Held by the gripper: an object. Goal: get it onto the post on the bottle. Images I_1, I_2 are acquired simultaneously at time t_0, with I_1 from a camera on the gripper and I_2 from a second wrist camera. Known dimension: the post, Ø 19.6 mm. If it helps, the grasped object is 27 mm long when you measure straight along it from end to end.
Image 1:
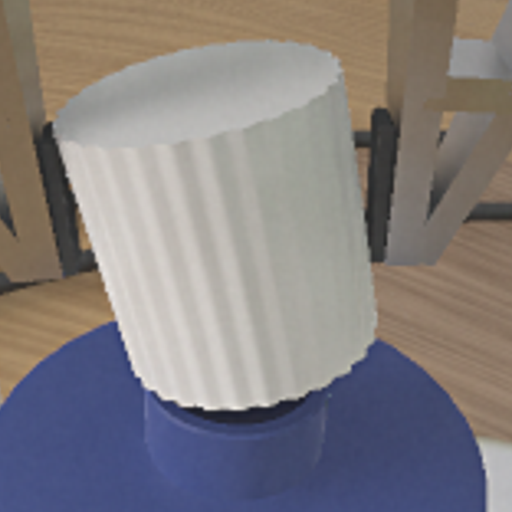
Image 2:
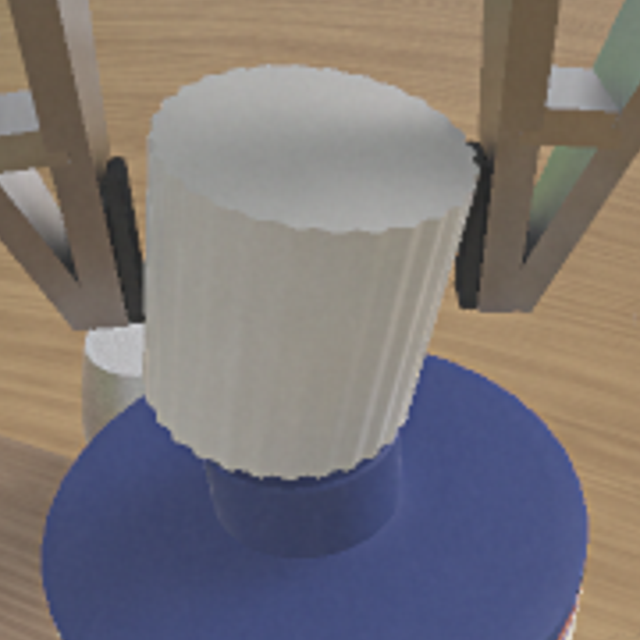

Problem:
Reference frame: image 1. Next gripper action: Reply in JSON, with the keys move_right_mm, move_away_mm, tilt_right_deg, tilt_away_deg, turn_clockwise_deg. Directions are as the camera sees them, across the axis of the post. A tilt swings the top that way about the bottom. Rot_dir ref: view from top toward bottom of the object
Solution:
{"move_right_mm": -1.4, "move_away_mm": 0.0, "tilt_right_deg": 13, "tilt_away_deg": -4, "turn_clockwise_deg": 0}
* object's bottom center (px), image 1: (252, 332)
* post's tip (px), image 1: (237, 372)
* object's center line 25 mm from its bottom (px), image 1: (199, 106)
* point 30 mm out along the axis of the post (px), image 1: (247, 115)
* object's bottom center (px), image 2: (277, 378)
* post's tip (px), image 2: (298, 420)
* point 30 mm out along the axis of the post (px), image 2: (260, 147)
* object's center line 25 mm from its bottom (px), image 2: (312, 158)
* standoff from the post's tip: 5 mm
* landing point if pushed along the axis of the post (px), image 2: (283, 421)
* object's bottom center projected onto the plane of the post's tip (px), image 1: (250, 372)
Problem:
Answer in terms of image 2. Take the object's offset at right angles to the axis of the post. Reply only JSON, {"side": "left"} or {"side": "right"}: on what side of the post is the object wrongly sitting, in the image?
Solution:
{"side": "left"}
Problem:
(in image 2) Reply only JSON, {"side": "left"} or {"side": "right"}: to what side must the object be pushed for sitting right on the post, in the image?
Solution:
{"side": "right"}
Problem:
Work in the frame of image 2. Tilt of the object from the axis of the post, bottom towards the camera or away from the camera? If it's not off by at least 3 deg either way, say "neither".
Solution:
away
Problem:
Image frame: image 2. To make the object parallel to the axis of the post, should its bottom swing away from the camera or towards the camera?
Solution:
towards
